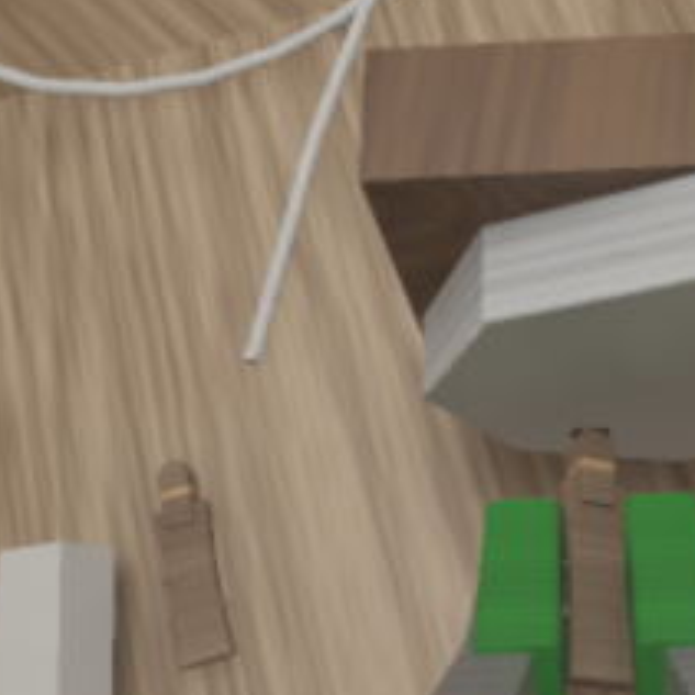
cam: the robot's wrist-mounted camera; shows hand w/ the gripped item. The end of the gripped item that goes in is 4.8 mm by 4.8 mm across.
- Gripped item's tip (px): (589, 435)
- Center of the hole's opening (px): (589, 433)
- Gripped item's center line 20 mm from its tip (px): (596, 588)
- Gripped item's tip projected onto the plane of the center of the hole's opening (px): (588, 406)
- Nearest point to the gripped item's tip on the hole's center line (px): (591, 460)

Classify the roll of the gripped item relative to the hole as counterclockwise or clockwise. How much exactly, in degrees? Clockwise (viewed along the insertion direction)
Unclear from this view: somewhere between 47° clockwise and 7° clockwise. A closer look or another angle would help.

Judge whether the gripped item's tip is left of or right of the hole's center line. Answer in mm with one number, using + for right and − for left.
0.0

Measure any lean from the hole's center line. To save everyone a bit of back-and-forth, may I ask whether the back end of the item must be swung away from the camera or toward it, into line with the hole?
Away

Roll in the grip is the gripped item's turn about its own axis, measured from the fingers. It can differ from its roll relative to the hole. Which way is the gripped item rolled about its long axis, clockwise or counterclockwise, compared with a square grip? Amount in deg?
Hard to tell from this view: somewhere between 52° clockwise and 12° clockwise. A closer look or another angle would help.

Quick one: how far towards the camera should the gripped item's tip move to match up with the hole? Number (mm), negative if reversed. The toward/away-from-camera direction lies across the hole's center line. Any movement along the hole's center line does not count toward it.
-11.9

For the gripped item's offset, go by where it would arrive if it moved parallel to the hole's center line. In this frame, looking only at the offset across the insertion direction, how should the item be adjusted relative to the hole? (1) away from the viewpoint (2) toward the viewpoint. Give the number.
1

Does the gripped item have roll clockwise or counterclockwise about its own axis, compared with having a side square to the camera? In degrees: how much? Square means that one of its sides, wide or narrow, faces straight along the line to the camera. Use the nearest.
Hard to tell from this view: somewhere between 44° clockwise and 4° clockwise. A closer look or another angle would help.
